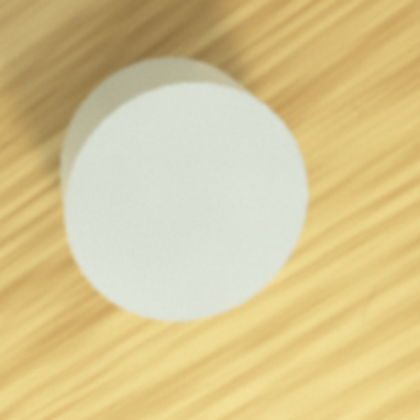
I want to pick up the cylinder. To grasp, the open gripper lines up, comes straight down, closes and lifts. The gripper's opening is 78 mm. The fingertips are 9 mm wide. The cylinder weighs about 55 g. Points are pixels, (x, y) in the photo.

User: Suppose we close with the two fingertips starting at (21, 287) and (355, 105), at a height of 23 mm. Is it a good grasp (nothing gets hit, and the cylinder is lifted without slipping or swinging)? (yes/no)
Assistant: yes
